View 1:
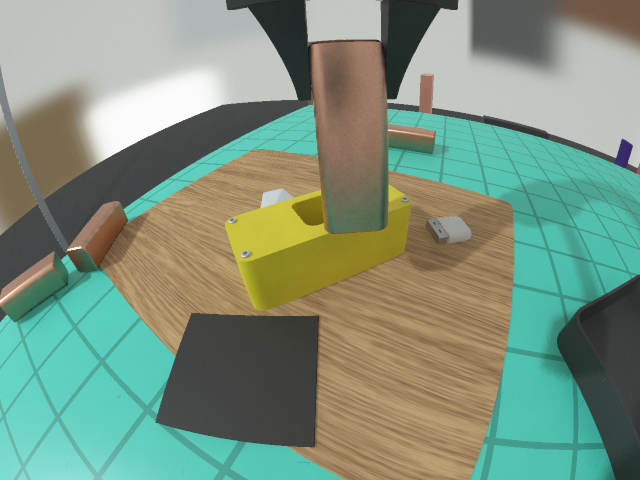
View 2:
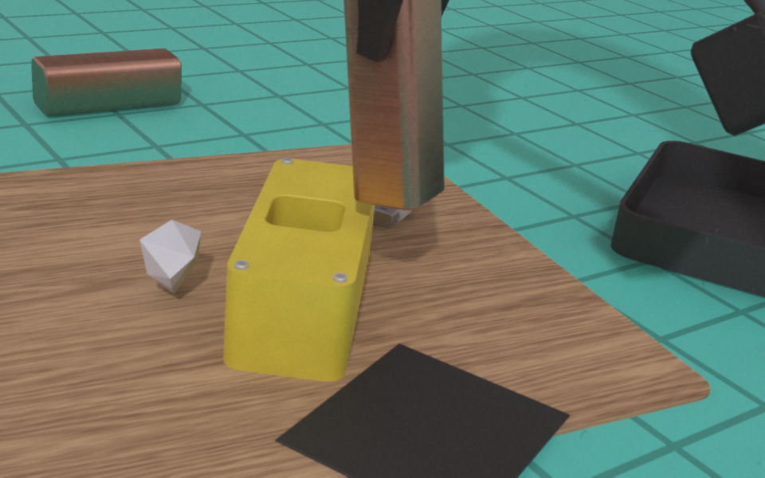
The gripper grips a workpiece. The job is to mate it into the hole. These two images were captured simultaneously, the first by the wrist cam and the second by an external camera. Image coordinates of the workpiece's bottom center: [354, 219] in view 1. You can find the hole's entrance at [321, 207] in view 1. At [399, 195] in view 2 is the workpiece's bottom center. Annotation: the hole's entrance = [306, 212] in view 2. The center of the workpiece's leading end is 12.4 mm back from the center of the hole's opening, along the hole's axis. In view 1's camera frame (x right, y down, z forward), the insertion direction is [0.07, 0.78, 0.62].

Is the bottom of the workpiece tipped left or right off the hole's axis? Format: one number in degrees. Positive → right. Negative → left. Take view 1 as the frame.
+1
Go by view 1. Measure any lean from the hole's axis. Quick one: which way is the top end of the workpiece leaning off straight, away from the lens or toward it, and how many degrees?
Away from the lens, 9°
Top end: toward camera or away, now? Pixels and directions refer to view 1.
away
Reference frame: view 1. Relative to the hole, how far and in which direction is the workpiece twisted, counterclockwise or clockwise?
It's twisted 26° clockwise.
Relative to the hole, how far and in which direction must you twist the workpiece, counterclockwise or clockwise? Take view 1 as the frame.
Twist it 26° counterclockwise.
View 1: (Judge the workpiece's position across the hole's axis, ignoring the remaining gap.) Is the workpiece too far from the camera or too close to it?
Too close to the camera, by 32.6 mm.
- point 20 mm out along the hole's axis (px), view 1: [318, 179]
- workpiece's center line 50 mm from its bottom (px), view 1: [349, 117]
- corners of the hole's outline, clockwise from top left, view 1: [289, 204], [331, 191], [354, 212], [308, 227]
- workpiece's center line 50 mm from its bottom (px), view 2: [395, 74]
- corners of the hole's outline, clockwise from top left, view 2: [275, 193], [347, 202], [338, 232], [263, 223]
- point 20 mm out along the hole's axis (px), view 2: [309, 167]
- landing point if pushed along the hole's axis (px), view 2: [396, 223]
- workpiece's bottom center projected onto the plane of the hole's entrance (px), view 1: [354, 239]
